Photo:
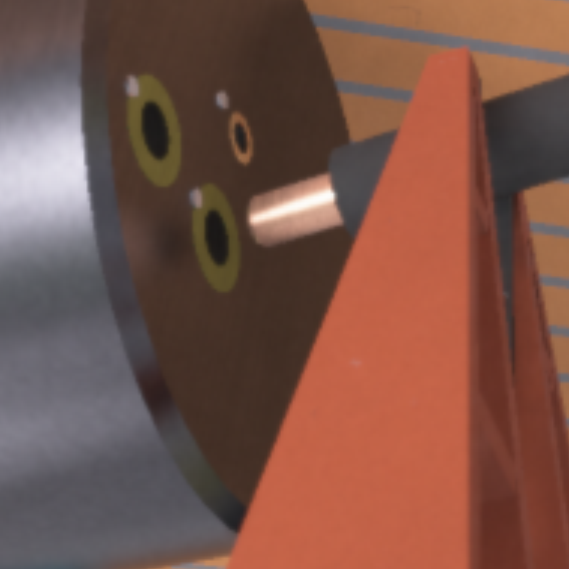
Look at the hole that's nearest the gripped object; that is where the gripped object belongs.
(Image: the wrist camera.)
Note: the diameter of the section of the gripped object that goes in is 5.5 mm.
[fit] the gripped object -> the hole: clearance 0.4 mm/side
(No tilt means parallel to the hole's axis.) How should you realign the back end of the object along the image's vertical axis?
Tilt it down
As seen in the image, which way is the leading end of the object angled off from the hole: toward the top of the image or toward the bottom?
bottom
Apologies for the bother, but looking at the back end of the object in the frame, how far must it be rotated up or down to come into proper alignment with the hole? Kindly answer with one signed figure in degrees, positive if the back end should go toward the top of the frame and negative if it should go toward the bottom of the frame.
-4°
